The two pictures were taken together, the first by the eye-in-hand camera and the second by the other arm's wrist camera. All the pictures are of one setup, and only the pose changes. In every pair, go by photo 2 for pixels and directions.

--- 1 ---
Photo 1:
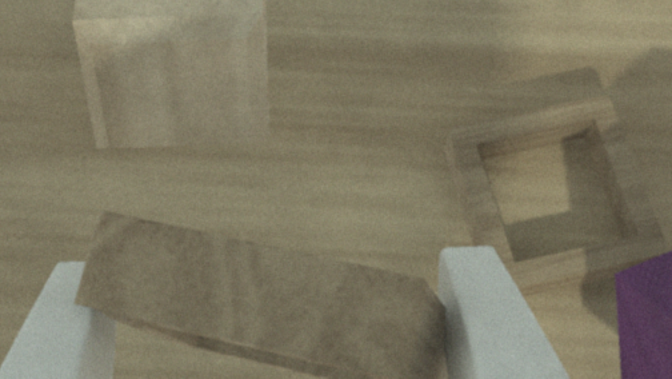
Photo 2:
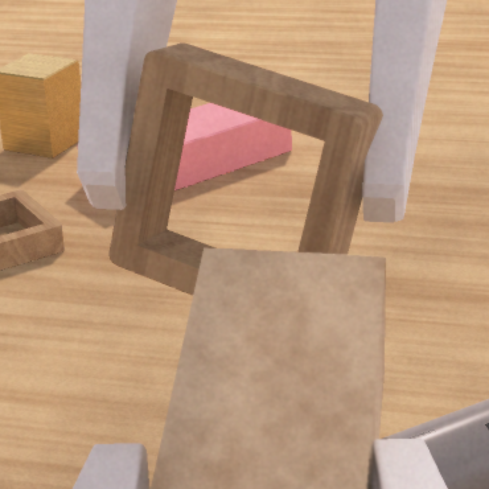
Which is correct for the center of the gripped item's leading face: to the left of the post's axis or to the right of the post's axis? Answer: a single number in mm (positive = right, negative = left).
-12.2
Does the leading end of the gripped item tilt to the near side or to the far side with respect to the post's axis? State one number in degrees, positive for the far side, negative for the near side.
-26
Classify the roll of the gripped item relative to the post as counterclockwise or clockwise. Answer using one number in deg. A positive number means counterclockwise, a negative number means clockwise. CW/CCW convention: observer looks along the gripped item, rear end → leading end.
8
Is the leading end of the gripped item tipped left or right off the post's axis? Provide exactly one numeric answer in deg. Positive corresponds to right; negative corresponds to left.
-21
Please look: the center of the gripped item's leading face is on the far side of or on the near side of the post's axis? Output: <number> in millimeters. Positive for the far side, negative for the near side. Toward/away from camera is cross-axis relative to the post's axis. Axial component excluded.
6.9

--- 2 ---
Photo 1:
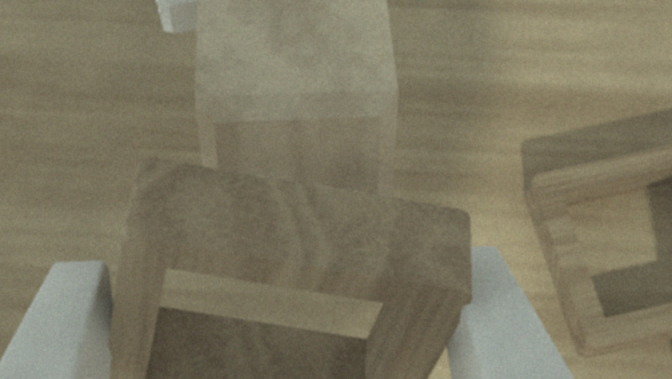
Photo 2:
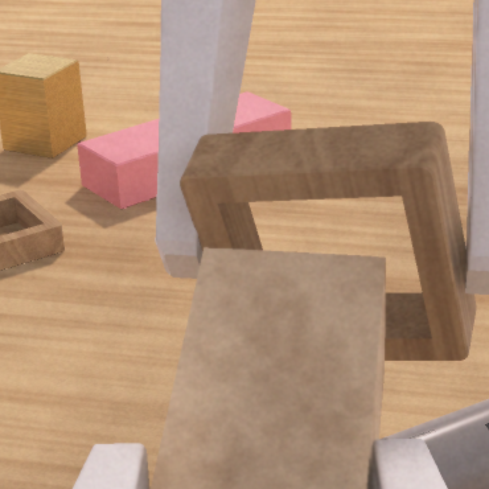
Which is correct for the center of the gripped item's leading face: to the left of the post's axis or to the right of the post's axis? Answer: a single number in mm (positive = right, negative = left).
3.0
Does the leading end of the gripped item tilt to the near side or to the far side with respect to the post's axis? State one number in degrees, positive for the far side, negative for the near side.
-4
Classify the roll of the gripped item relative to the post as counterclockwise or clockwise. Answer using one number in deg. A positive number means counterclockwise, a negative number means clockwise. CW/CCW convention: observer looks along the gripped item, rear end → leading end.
-11
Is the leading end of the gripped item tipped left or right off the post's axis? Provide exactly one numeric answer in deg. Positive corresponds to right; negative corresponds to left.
-7
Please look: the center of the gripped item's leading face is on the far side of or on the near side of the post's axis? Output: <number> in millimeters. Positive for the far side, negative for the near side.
4.3

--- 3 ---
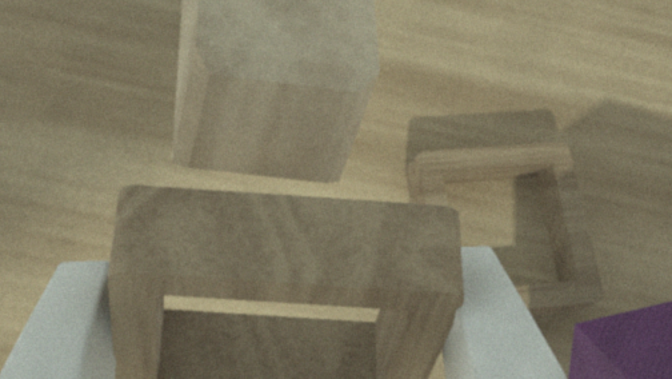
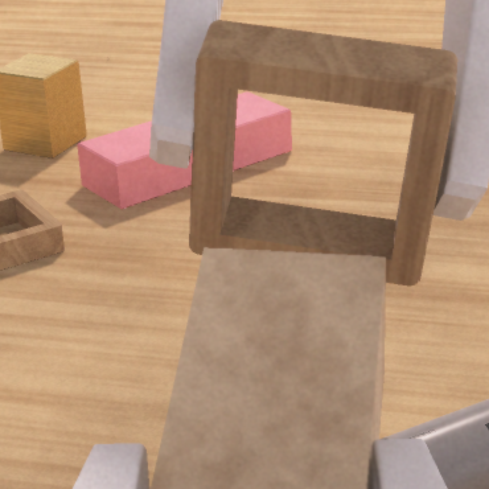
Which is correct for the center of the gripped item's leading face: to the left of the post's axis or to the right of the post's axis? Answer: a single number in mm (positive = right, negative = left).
-0.5
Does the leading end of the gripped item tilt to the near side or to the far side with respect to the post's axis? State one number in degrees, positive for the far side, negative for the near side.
-8
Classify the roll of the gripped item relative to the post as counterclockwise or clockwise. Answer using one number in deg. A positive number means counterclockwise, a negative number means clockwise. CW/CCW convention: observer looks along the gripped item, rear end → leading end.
6
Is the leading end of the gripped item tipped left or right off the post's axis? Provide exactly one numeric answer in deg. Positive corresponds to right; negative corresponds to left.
-2
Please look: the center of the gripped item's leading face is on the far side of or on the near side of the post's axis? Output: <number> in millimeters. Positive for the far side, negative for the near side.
-1.8
